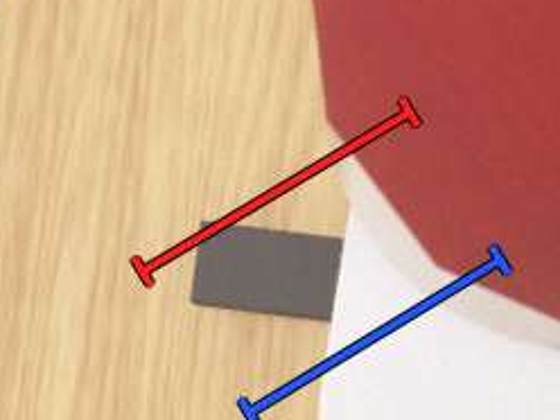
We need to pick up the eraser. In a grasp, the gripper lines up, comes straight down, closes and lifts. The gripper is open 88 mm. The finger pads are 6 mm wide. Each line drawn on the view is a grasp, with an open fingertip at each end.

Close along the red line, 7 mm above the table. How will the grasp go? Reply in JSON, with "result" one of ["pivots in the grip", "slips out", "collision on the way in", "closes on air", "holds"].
{"result": "slips out"}
